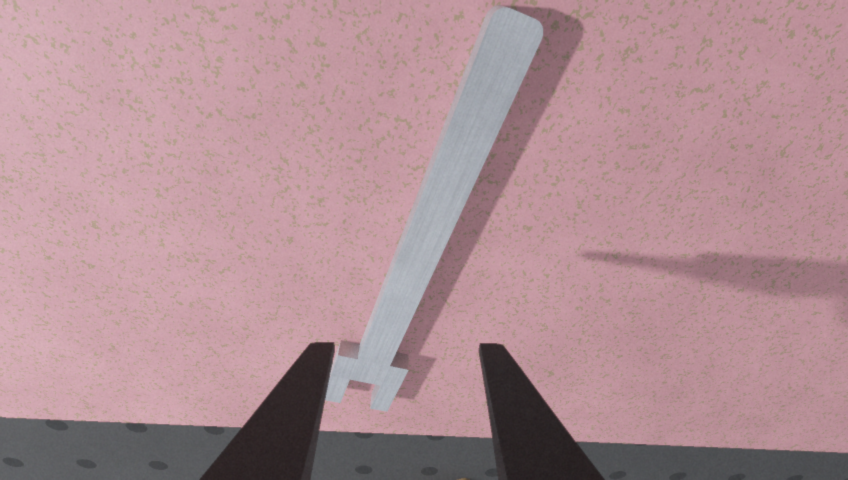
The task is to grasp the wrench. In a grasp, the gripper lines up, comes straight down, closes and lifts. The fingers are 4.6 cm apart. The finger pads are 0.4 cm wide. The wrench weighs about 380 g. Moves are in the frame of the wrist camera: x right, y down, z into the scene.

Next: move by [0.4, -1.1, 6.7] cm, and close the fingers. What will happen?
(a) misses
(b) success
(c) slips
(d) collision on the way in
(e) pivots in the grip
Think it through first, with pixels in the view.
Open fingertips: [375, 286] and [469, 287]
Their height above the table: 0.6 cm
Way in: clear.
The fingers overlap it by 0.4 cm from their tips.
Width at the pads: 2.0 cm
Once gripped, the pads press on it about 15° from head-on.
Weight: about 380 g
Center of mass: [406, 280], 0.4 cm horizontally from the middle of where it's gripped
The pads can hold that.
Answer: b

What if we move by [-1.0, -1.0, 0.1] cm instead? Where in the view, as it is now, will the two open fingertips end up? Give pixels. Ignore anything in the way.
[302, 313] and [446, 314]

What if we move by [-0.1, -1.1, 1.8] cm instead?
[341, 301] and [468, 303]

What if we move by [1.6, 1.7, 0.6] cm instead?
[386, 392] and [523, 393]
